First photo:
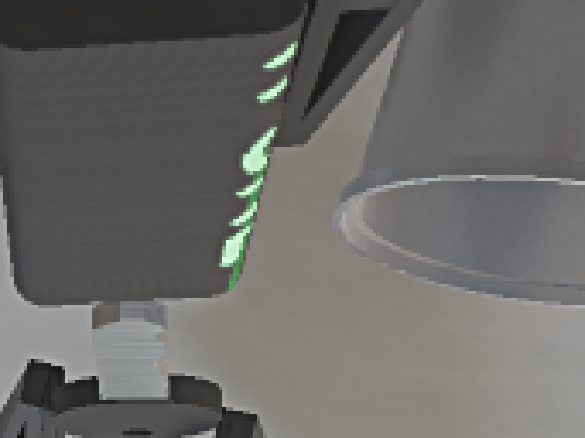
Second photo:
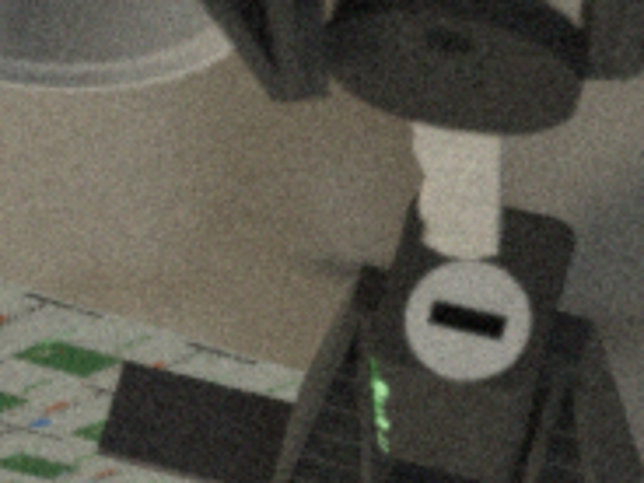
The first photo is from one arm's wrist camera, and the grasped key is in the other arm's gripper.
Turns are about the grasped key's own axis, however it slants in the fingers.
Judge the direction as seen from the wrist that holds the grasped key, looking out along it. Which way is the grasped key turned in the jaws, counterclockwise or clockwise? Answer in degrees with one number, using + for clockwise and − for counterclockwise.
15
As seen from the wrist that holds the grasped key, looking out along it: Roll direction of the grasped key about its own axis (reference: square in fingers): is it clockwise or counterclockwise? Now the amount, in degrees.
Clockwise, 15°
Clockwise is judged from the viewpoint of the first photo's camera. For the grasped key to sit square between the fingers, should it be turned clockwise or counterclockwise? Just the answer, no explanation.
Clockwise
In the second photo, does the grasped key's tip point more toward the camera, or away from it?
Away
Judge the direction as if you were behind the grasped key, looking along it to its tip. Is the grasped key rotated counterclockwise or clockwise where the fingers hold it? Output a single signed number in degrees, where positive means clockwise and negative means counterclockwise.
15
